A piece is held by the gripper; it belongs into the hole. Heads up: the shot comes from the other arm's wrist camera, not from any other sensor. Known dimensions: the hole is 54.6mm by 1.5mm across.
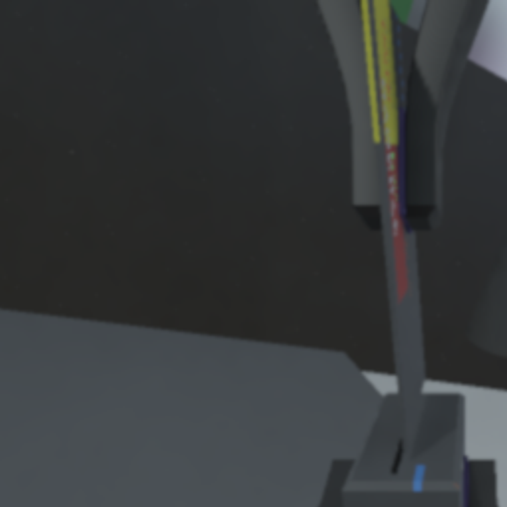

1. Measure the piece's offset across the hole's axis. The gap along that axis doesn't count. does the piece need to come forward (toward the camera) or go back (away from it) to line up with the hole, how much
forward, 4.8 mm

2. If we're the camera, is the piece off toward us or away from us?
away from us

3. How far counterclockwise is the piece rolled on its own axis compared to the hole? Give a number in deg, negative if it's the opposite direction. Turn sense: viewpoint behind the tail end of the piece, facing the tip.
0

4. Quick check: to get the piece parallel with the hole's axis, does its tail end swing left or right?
right

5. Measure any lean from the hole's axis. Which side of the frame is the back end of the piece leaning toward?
Left

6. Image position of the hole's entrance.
[406, 428]

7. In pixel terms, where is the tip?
[416, 411]

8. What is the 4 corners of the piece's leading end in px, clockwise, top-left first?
[421, 380], [424, 380], [408, 451], [404, 451]

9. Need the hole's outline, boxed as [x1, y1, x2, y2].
[390, 396, 417, 472]

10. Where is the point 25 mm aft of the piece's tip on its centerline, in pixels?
[408, 311]

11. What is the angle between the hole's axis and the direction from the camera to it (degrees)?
70

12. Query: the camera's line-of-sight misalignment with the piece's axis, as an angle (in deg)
70

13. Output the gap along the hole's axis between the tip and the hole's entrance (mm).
3.0

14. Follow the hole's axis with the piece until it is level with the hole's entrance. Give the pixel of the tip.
[416, 422]

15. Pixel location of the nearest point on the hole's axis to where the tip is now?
[405, 417]

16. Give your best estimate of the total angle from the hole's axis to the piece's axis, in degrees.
2
